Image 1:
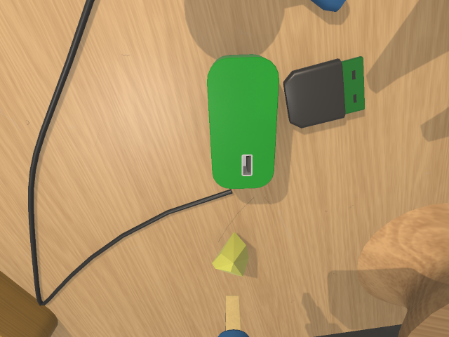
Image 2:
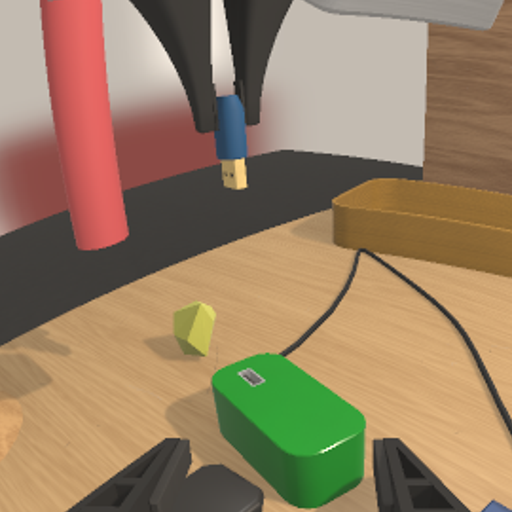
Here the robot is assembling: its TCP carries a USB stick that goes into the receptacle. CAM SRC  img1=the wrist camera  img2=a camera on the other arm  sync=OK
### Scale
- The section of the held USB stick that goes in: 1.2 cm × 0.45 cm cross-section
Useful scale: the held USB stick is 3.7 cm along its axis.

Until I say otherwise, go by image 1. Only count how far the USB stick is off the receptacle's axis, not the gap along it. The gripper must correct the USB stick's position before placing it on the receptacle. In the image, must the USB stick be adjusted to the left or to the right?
To the right
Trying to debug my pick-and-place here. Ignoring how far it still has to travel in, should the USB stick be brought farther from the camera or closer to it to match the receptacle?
Closer
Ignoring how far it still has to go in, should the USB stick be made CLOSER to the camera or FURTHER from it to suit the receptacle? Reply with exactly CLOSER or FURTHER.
CLOSER
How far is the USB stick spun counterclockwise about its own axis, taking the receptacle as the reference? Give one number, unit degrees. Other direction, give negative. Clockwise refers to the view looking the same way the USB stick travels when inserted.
-2
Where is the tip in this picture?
(232, 306)
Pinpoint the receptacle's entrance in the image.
(247, 165)
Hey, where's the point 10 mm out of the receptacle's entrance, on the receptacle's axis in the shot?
(248, 173)
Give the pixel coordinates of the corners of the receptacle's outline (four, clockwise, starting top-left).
(242, 155), (251, 155), (251, 174), (242, 174)
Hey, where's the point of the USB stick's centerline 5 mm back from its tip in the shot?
(232, 320)
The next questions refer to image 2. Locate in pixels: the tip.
(235, 187)
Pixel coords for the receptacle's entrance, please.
(251, 377)
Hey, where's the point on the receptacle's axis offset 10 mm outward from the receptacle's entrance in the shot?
(248, 357)
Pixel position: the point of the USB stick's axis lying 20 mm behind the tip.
(230, 138)
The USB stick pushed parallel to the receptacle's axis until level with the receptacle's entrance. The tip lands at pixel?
(252, 353)
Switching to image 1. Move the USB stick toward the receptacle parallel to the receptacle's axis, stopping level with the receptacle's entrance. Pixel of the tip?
(229, 190)
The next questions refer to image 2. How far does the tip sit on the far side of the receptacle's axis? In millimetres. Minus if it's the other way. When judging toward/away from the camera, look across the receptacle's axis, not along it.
20
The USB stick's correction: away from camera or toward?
Toward the camera.
